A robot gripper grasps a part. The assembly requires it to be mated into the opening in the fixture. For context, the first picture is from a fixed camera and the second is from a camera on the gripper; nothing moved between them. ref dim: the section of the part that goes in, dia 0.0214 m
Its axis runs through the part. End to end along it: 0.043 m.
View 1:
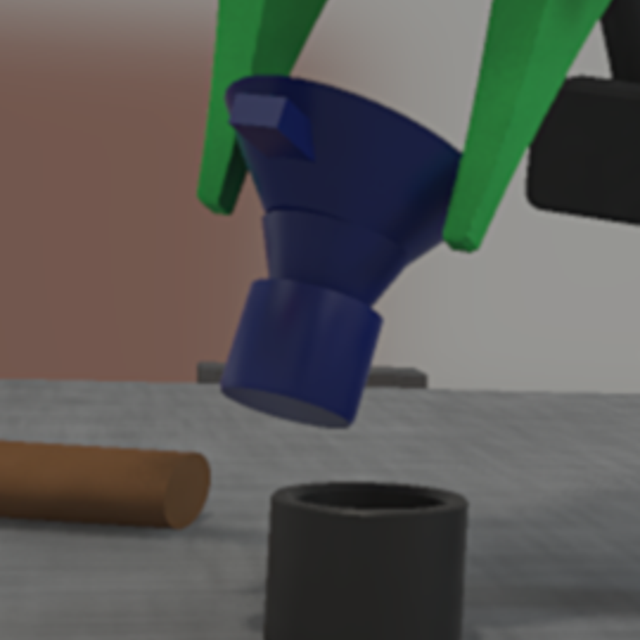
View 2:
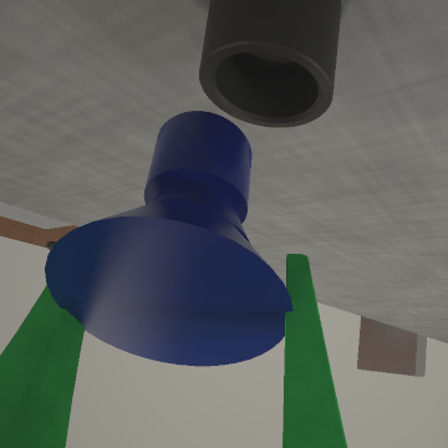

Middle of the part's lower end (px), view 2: [205, 148]
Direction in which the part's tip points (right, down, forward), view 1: [-0.23, 0.92, -0.32]
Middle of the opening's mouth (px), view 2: [266, 92]
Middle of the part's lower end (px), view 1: [285, 408]
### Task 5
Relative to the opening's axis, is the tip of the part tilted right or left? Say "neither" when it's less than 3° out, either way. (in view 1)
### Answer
Left
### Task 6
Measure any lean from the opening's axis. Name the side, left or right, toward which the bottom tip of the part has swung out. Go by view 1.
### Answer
left
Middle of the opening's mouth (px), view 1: [370, 496]
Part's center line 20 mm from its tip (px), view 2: [195, 216]
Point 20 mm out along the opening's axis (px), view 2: [255, 175]
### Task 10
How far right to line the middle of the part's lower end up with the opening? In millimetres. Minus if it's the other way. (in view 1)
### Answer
13.5
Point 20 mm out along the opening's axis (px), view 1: [377, 365]
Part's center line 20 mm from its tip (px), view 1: [322, 286]
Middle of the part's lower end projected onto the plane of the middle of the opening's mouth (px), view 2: [213, 98]
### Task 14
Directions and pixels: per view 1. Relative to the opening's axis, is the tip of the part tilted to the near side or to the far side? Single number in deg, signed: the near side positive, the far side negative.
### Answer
17
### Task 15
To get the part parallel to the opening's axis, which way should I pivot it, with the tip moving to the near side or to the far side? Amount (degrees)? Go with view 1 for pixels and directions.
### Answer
17° to the far side
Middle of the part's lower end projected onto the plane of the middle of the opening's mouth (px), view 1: [281, 491]
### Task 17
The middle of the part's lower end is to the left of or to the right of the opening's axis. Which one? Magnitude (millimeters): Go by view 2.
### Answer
11.8 mm left
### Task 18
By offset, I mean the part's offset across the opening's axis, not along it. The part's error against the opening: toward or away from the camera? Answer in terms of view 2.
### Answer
Away
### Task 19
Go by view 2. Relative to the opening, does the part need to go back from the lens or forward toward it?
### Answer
Forward toward the lens, 6.9 mm.
